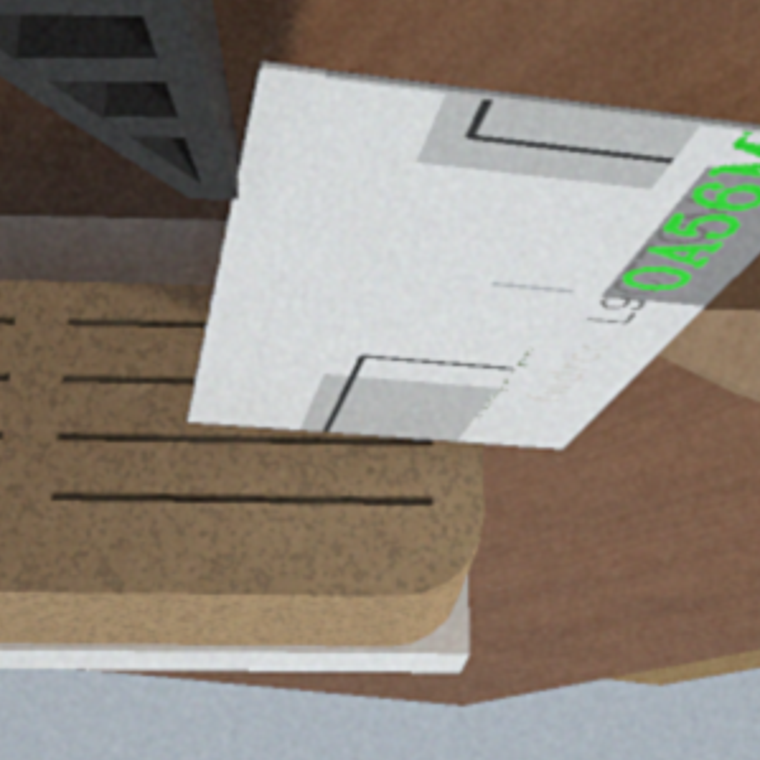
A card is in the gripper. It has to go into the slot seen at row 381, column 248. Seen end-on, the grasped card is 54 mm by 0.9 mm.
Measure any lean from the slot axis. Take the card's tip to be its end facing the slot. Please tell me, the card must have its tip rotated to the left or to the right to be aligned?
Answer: To the right.
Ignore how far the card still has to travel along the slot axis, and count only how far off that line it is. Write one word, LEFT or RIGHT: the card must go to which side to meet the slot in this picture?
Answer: LEFT
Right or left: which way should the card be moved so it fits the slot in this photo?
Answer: left
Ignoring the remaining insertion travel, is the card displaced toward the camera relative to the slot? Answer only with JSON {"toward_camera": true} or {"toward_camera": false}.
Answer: {"toward_camera": true}
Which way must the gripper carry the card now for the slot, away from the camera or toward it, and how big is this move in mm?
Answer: Away from the camera, 11.3 mm.
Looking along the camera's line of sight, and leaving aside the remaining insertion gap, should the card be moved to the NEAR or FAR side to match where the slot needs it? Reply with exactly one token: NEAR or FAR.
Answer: FAR
